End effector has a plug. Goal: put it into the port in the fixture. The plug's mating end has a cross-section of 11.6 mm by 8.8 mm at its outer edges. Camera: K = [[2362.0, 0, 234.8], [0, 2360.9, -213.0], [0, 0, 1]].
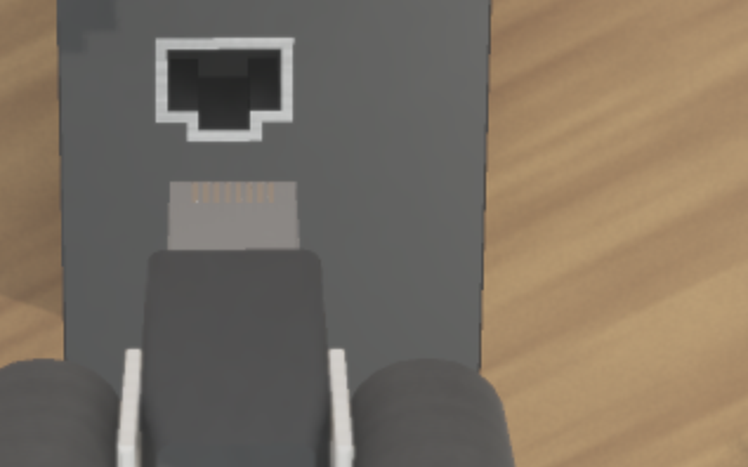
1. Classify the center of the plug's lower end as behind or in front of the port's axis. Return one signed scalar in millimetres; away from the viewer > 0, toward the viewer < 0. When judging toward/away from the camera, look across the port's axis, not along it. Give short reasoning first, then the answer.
Tip at (232, 211), port at (224, 80)
Gap along the axis ≈ 30.4 mm
Pushed straight in, it lands at (228, 85)
Its miss has a component of 6.0 px away from the viewer
Scale that way ≈ 8.84 px/mm
Offset = 6.0 / 8.84 = 0.7 mm
=> 0.7
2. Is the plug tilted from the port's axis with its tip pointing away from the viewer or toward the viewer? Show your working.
Tip at (232, 211)
30 mm back along its center line: (235, 406)
If it were straight, that would be at (238, 373)
The difference has a component of 33.9 px away from the viewer
At about 11.09 px/mm, that's 33.9 / 11.09 = 3.1 mm
Its tail end leans asin(3.1 / 30) = 6° that way, so its tip points toward the viewer
=> Toward
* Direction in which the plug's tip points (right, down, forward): [-0.01, -0.36, 0.93]
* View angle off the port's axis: 22°
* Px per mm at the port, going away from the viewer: 8.8
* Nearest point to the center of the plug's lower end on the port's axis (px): (228, 204)
